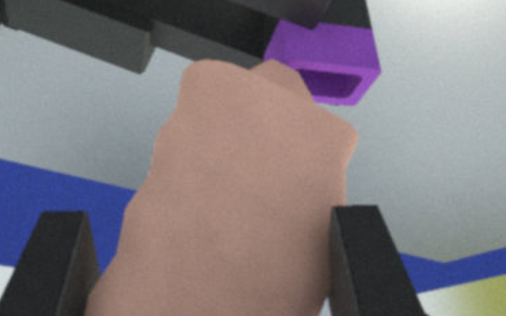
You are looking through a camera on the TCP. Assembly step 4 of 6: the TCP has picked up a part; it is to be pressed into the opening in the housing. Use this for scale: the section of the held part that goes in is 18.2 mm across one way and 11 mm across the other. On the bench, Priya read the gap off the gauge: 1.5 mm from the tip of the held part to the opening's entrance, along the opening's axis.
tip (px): (281, 69)
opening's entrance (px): (322, 84)
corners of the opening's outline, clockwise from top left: (293, 67), (365, 75), (348, 99), (280, 92)
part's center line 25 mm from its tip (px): (253, 161)
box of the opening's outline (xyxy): [280, 67, 365, 99]
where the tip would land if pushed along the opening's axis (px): (280, 64)
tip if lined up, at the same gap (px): (322, 89)
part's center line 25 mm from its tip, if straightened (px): (288, 165)

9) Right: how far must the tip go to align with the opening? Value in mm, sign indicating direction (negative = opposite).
9.8

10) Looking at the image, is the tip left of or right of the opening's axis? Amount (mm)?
9.8 mm left

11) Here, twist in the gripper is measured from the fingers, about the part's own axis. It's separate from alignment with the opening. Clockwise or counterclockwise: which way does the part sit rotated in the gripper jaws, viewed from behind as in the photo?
Clockwise

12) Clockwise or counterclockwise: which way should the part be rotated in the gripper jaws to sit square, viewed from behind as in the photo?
Counterclockwise

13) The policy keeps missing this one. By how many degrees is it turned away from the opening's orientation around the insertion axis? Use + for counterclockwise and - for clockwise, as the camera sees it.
-11°

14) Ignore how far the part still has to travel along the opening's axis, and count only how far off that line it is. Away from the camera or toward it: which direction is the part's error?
Toward the camera.

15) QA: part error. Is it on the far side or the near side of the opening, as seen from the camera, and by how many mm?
Near side, 11.1 mm

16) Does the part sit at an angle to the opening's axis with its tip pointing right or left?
right

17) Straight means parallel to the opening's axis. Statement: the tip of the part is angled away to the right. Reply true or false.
true

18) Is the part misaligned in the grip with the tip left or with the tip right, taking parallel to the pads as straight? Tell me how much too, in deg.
18 deg right

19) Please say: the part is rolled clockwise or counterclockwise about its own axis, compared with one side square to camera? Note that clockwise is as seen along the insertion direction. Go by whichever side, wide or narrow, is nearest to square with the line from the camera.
clockwise
